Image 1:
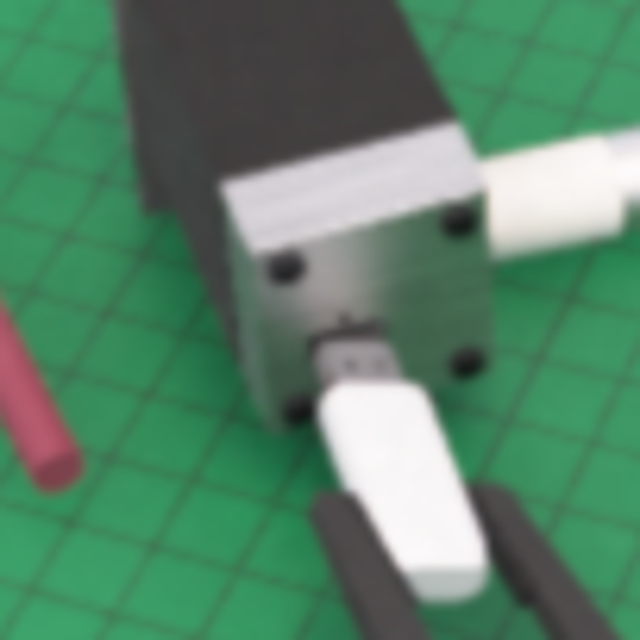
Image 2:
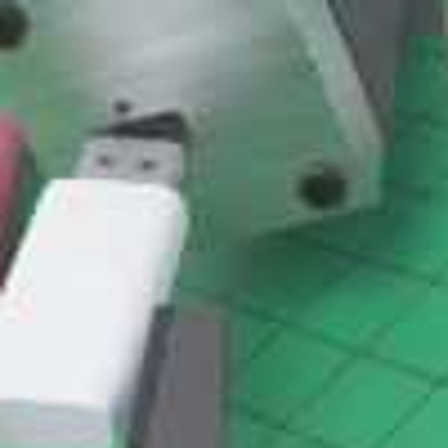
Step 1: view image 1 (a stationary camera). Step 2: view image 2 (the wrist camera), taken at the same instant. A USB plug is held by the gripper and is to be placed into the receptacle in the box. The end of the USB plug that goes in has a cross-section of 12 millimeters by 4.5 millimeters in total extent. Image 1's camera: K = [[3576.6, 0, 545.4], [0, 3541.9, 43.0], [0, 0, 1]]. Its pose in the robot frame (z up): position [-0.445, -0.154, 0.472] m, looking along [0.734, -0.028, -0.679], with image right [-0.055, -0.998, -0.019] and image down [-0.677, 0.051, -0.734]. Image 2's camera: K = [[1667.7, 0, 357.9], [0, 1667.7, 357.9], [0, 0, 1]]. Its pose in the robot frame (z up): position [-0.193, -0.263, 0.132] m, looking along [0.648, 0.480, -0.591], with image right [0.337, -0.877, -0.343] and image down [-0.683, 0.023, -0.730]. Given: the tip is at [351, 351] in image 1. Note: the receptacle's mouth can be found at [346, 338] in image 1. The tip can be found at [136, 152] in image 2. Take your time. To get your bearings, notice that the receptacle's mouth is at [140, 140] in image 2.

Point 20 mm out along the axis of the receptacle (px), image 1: [383, 423]
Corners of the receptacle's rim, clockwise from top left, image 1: [309, 338], [381, 318], [382, 338], [311, 358]
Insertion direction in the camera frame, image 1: [-0.34, -0.63, 0.69]
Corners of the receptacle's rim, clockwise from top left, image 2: [89, 137], [175, 112], [191, 143], [105, 167]
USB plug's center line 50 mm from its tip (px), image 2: [41, 421]
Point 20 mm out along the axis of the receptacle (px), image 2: [112, 230]
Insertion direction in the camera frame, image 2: [0.07, -0.65, 0.76]
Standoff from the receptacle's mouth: 0.29 cm
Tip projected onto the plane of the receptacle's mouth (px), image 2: [140, 140]
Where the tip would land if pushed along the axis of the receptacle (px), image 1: [346, 339]
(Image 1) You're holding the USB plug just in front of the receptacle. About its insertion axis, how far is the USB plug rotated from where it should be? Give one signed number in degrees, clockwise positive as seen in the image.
+22°
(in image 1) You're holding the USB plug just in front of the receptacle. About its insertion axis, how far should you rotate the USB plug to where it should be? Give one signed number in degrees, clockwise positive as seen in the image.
-22°
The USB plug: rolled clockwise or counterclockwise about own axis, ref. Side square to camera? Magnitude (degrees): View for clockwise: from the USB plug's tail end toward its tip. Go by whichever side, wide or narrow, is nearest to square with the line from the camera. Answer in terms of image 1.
Hard to tell from this view: somewhere between 49° clockwise and 17° clockwise. A closer look or another angle would help.
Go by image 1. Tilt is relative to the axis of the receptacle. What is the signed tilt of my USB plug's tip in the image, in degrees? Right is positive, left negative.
2°
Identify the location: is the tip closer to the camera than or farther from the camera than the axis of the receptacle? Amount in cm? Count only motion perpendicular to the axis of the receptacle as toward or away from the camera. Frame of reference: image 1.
Farther, 0.01 cm
